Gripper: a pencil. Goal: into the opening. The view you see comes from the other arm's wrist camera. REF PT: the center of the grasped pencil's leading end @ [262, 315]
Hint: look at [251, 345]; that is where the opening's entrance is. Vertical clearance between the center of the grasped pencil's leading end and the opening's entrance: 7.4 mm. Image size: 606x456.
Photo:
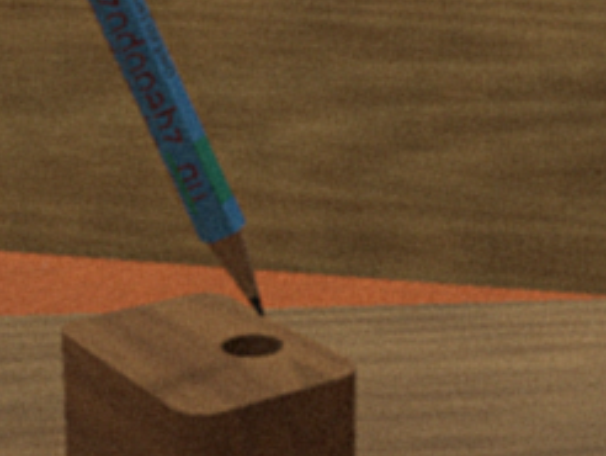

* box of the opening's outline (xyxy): [220, 334, 283, 357]
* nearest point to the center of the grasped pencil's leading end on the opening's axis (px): [251, 312]
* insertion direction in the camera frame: [-0.03, 0.98, 0.20]
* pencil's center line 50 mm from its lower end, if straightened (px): [261, 83]
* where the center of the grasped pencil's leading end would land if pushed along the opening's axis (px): [262, 348]
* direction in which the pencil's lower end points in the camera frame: [0.37, 0.90, 0.23]
